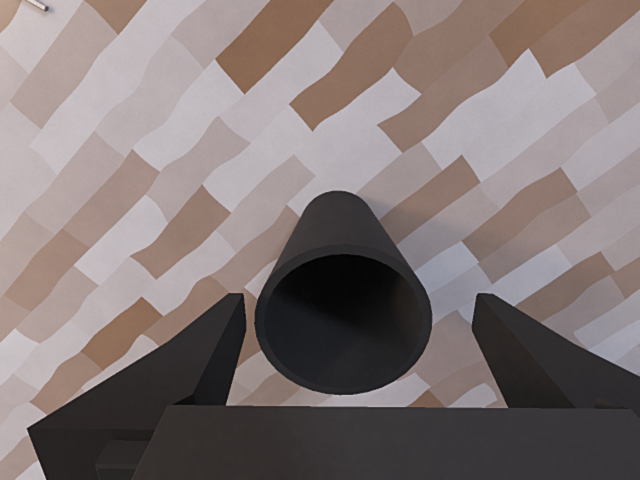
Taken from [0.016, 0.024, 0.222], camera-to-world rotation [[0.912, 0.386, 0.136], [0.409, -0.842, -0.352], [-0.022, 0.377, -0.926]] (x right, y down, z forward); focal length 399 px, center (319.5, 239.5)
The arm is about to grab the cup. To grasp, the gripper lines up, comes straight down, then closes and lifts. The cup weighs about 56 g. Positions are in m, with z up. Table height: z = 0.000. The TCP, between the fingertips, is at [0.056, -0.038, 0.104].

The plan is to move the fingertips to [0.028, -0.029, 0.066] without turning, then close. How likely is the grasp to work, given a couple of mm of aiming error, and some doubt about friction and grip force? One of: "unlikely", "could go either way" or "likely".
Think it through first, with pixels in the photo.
Open fingertips: [207, 219] and [396, 219]
Their height above the table: 0.066 m
Way in: a finger hits the cup at [411, 272].
Answer: unlikely

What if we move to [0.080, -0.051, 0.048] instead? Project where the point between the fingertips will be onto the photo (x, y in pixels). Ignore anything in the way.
[384, 286]

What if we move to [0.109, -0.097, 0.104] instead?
[411, 468]

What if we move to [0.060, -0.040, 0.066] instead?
[359, 268]

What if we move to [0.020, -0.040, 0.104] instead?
[258, 274]
